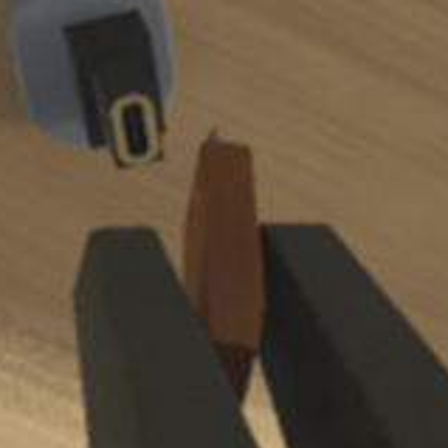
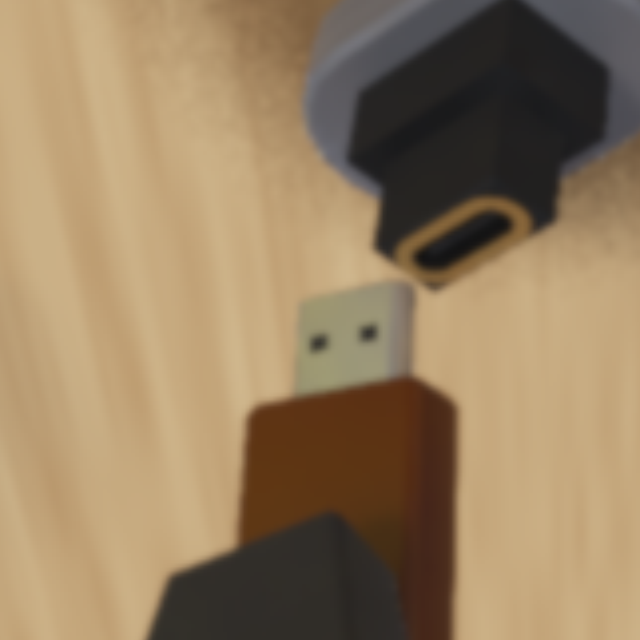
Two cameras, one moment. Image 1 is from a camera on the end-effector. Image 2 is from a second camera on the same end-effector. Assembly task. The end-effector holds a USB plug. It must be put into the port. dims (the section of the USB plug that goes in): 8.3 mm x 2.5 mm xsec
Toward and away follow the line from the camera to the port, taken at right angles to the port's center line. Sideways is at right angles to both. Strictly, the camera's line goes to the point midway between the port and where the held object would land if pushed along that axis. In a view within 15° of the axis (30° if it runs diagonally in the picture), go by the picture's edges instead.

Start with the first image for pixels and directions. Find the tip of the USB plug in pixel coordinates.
(216, 155)
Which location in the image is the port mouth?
(135, 130)
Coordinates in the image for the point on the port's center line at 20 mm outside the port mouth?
(178, 235)
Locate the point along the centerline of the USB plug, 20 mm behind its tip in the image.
(219, 254)
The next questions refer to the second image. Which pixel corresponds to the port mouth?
(462, 241)
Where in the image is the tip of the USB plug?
(357, 294)
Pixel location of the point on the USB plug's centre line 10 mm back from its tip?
(349, 452)
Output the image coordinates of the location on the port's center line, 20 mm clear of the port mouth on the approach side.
(429, 502)
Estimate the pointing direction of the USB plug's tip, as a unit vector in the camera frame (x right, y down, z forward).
[0.03, -0.83, 0.56]
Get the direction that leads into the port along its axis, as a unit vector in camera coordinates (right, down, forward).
[0.11, -0.64, 0.76]
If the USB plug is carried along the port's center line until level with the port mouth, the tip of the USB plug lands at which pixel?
(375, 187)
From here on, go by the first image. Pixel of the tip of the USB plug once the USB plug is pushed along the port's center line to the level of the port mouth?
(195, 112)
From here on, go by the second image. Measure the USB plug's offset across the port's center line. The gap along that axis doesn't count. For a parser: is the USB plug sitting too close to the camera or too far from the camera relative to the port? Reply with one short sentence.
It is too close to the camera.
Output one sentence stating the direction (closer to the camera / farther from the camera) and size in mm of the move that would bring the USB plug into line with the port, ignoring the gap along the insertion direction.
Move it 4.0 mm farther from the camera.
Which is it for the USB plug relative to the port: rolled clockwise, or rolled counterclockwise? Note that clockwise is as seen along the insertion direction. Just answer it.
Clockwise
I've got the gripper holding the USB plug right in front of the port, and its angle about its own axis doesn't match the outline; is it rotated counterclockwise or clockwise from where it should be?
It's rotated 16° clockwise from where it should be.
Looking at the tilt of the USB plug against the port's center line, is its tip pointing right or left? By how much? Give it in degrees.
6° left
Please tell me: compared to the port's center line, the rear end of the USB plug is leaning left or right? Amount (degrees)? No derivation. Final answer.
6° right
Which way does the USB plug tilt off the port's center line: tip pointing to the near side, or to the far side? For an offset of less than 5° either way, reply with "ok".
Near side
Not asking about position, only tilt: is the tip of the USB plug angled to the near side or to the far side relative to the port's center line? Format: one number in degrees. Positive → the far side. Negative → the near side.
-15
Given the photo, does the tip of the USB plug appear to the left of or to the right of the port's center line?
Left
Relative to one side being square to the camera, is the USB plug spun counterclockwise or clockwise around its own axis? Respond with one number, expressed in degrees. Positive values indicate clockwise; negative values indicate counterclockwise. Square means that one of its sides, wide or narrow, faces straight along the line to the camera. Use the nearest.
-34
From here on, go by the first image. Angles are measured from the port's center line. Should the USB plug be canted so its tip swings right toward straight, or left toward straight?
Left
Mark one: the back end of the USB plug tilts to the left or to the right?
left
